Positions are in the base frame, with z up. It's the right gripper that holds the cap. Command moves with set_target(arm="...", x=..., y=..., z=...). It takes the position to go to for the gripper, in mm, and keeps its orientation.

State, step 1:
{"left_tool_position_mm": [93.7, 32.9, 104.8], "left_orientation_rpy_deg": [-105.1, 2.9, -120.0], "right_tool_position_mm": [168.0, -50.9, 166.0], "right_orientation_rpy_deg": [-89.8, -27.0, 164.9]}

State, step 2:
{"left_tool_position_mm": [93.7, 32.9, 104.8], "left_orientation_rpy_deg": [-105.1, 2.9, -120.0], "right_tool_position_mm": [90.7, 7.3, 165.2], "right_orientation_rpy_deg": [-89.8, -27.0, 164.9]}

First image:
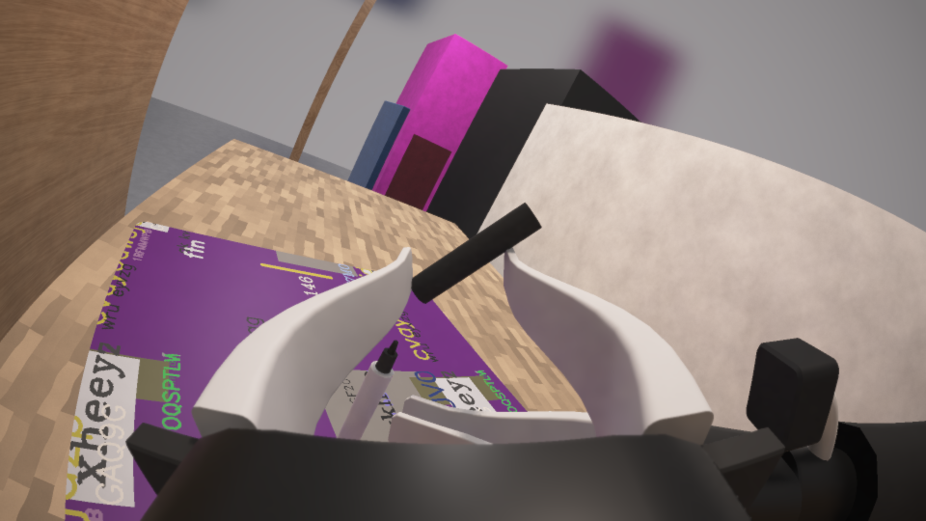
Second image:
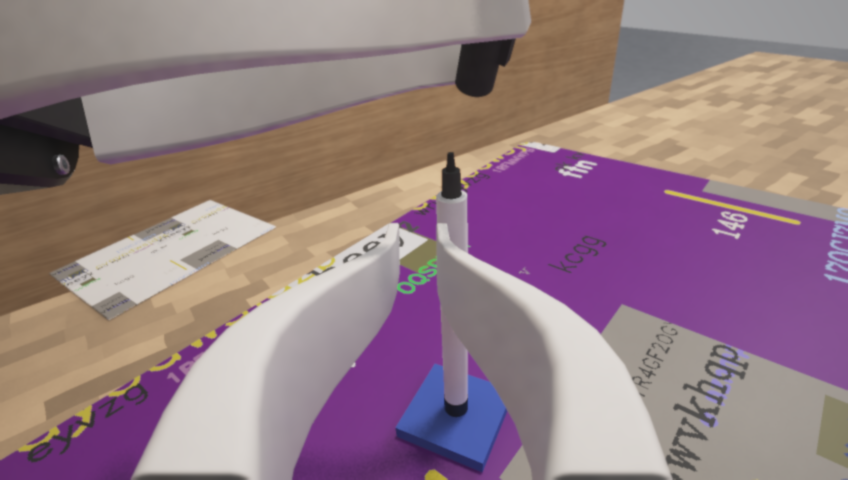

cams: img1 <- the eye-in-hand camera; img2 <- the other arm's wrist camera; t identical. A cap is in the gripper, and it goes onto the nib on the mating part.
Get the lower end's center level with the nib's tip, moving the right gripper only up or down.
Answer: set_target(arm="right", x=90.7, y=7.3, z=145.0)
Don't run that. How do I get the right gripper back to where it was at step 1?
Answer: set_target(arm="right", x=168.0, y=-50.9, z=166.0)
